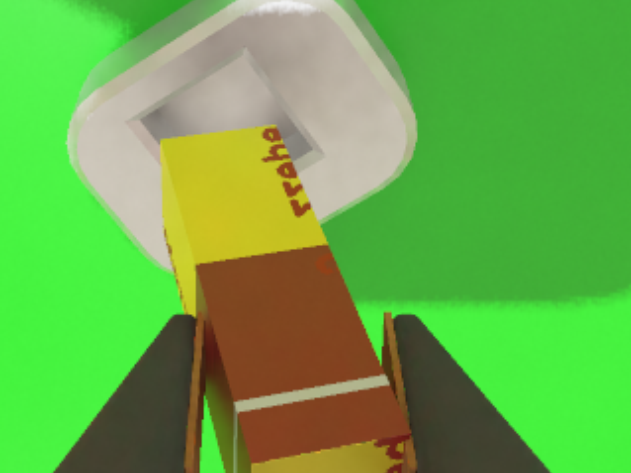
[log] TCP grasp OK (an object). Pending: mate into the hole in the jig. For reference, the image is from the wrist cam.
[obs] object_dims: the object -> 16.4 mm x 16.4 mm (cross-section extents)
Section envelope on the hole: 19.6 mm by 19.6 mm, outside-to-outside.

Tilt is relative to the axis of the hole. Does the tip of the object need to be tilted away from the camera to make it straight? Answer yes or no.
yes
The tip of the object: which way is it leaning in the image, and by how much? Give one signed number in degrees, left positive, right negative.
14.5°
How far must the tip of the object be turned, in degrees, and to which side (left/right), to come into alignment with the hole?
14.5 degrees, right
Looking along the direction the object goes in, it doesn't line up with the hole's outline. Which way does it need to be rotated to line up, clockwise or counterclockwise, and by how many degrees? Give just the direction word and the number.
counterclockwise 34.1
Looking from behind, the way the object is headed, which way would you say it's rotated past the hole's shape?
Clockwise.
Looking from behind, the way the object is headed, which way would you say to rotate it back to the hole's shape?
Counterclockwise.
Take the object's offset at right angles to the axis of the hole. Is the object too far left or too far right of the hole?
left
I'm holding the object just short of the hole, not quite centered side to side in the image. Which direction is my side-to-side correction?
Rightward.
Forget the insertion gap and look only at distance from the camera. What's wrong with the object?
Too close to the camera.
